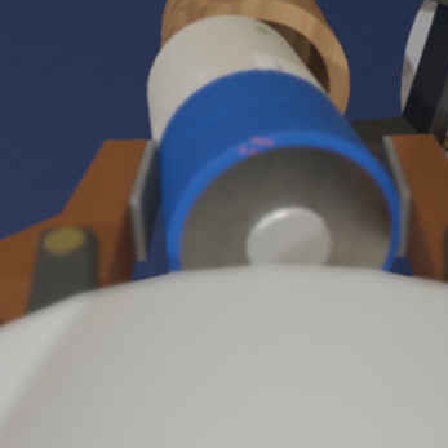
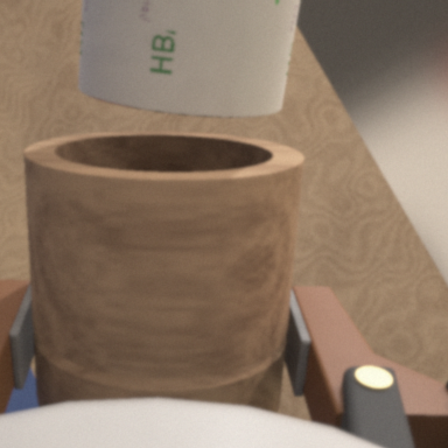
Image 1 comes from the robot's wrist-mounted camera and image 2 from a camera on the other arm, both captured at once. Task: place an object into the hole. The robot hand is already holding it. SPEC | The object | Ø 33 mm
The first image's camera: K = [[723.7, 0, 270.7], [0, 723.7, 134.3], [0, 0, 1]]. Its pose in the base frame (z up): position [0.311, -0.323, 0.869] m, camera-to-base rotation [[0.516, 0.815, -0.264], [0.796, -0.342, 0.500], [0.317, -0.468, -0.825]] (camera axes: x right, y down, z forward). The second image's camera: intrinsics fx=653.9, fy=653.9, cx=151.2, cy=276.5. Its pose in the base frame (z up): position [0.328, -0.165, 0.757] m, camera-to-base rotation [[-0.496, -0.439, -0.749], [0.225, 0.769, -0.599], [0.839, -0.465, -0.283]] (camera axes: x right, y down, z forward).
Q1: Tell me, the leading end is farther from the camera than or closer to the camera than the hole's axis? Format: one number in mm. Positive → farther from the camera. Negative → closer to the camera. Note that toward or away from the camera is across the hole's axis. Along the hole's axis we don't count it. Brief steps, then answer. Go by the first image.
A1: The first image: leading end at (226, 91), hole at (255, 92)
The second image: leading end at (179, 97), hole at (163, 150)
Let g be the gap along the axis, d the offset away from the first image's camera, and s the offset to the right in the first image
s ≈ -6.2 mm
In the first image it looks -1.7 mm out along the axis: 0.42 g + 0.91 d + 0.04 s = -1.7
In the second image it looks 8.6 mm out along the axis: 0.99 g - 0.06 d - 0.16 s = 8.6
Solving: g = 7.4 mm, d = -5.0 mm
Answer: -5.0
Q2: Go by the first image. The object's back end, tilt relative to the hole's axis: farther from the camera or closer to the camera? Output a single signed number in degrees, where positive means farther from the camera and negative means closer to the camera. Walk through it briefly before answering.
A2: Leading end at (226, 91)
50 mm back along its center line: (272, 205)
If it were straight, that would be at (246, 225)
The difference has a component of 13.5 px closer to the camera
At about 5.53 px/mm, that's 13.5 / 5.53 = 2.4 mm
Its back end leans asin(2.4 / 50) = 3° that way, so its leading end points farther from the camera
Answer: -3
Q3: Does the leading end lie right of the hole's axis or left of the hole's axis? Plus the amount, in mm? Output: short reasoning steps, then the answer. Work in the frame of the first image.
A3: Leading end at (226, 91), hole at (255, 92)
Gap along the axis ≈ 7.4 mm
Pushed straight in, it lands at (224, 77)
Its miss has a component of 27.8 px left
Scale that way ≈ 4.49 px/mm
Offset = 27.8 / 4.49 = 6.2 mm
Answer: Left, 6.2 mm
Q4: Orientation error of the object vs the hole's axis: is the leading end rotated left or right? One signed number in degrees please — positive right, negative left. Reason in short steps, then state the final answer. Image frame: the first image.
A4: Leading end at (226, 91)
50 mm back along its center line: (272, 205)
If it were straight, that would be at (246, 225)
The difference has a component of 29.8 px right
At about 6.65 px/mm, that's 29.8 / 6.65 = 4.5 mm
Its back end leans asin(4.5 / 50) = 5° that way, so its leading end points left
Answer: -5
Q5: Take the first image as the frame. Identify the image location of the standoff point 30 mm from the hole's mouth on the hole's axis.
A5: (270, 157)
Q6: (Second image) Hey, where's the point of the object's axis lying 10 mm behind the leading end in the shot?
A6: (186, 32)
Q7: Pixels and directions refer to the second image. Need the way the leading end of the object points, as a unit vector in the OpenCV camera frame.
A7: [-0.09, 0.91, 0.41]
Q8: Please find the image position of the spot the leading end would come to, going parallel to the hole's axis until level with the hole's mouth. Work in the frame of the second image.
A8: (178, 143)
